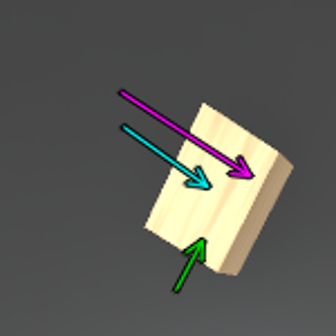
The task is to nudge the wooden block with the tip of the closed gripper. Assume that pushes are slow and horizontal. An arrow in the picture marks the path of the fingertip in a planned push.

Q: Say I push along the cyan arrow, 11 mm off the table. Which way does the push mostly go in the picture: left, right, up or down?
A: right

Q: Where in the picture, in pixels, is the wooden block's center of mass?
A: (221, 195)

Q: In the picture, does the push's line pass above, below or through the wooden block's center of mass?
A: Through it

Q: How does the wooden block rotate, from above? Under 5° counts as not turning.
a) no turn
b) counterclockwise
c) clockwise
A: a
